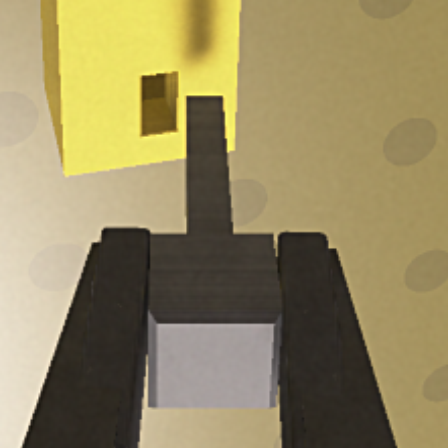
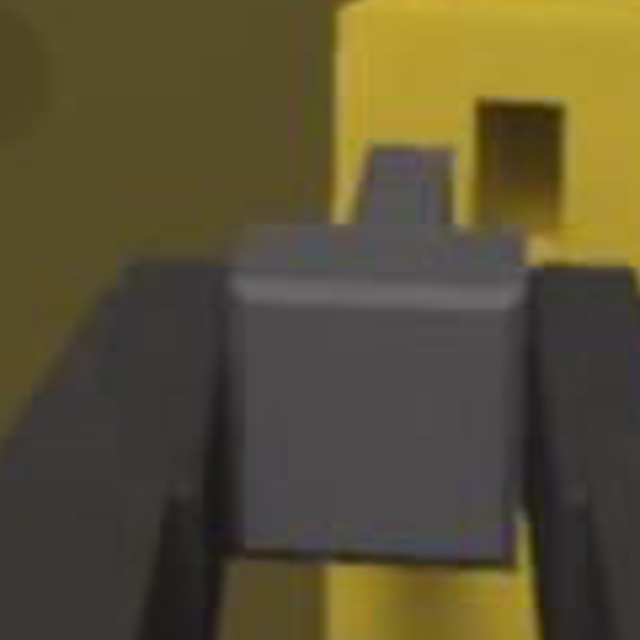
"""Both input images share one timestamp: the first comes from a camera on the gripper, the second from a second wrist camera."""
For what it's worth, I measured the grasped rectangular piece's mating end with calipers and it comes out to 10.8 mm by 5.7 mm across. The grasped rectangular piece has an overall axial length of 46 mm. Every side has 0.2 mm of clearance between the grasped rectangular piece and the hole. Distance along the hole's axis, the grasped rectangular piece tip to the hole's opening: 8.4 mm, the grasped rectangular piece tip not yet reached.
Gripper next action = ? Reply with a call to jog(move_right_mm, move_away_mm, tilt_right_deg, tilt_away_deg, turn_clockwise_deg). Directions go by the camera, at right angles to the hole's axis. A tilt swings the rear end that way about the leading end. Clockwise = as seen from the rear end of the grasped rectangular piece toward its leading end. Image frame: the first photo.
jog(-5.2, -0.4, 13, 5, 0)
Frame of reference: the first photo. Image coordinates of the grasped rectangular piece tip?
(203, 124)
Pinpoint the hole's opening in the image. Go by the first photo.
(159, 104)
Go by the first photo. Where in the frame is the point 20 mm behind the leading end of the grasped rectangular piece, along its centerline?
(207, 213)
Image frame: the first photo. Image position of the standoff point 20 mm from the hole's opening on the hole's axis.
(190, 185)
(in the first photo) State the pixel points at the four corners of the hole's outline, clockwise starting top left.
(140, 76), (178, 71), (177, 130), (141, 135)
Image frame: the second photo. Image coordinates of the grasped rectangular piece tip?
(409, 224)
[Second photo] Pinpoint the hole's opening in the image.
(516, 186)
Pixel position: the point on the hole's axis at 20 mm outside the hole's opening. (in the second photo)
(437, 250)
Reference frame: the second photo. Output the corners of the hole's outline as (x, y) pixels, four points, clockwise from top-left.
(474, 101), (563, 107), (557, 271), (469, 263)
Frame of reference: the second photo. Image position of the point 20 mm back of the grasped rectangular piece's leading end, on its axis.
(396, 302)
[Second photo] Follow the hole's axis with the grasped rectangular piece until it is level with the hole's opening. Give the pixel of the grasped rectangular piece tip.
(443, 198)
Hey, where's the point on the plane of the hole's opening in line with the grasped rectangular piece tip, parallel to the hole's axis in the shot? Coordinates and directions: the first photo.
(190, 93)
